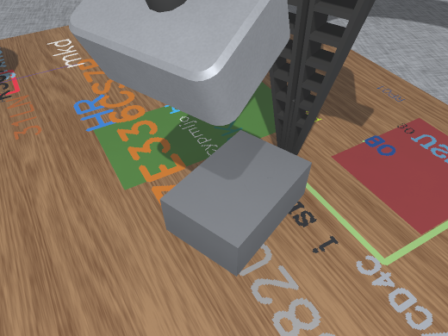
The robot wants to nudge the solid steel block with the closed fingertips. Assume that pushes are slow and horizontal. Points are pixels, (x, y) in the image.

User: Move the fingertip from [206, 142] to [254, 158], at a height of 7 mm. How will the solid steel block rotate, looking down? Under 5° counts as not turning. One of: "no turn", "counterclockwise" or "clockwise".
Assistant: clockwise
